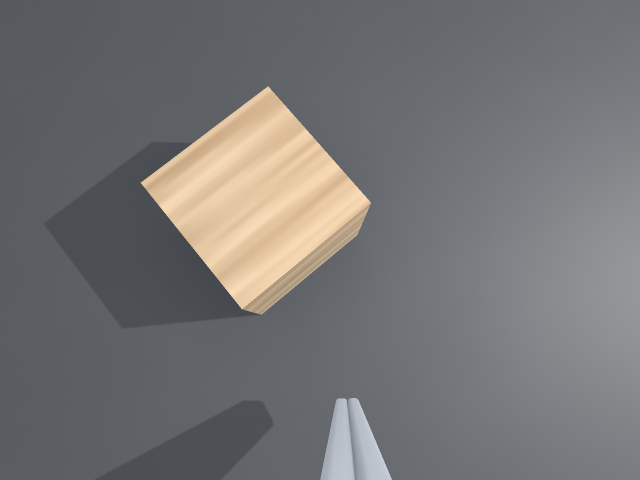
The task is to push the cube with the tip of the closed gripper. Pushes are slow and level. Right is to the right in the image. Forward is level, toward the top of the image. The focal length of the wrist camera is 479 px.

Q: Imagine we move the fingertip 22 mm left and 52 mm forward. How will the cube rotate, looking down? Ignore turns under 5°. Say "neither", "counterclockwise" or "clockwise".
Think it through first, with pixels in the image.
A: The push goes from (346, 410) to (282, 256).
In the image, it goes mostly up.
The center of mass is at (264, 212). Projected to the push's height, it's at (262, 208).
The push's line passes through the center of mass.
Pushing up, through the center of mass, slides it with almost no turn.
Answer: neither

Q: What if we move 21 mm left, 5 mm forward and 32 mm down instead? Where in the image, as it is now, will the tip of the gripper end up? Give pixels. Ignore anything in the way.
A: (289, 384)

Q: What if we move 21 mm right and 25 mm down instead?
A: (397, 400)
